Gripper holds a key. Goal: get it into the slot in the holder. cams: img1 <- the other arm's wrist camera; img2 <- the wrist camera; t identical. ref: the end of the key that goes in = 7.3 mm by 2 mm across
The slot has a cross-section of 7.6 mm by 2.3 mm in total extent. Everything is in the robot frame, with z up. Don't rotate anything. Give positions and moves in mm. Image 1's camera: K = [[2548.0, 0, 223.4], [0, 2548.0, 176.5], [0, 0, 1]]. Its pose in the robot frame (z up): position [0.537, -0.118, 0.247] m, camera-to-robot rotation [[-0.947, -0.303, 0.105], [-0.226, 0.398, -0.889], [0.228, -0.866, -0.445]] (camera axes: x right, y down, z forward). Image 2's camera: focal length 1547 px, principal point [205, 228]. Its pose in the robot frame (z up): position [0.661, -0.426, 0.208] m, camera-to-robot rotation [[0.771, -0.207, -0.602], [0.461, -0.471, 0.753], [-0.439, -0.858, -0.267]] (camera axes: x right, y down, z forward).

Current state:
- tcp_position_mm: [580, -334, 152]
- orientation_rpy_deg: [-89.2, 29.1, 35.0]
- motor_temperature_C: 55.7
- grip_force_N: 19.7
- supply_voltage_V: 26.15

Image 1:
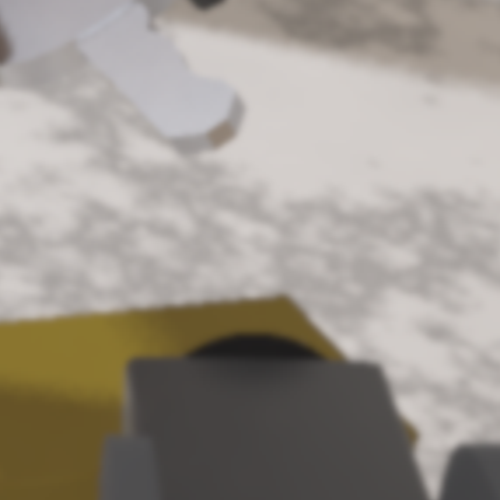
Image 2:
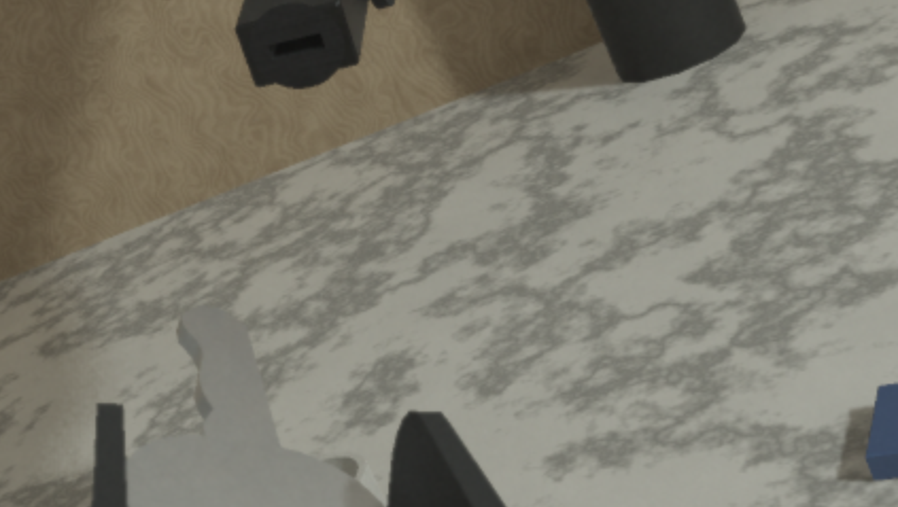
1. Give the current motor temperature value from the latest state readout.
55.7 C
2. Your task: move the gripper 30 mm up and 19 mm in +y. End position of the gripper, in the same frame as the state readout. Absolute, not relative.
[580, -315, 182]
